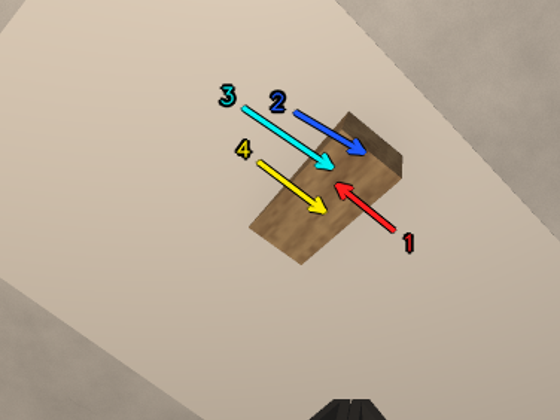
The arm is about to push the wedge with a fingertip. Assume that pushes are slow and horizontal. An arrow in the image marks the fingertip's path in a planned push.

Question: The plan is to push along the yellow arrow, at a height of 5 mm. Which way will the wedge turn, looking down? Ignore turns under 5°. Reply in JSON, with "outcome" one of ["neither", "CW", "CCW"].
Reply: {"outcome": "CCW"}

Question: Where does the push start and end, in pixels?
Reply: From (259, 162) to (323, 211)
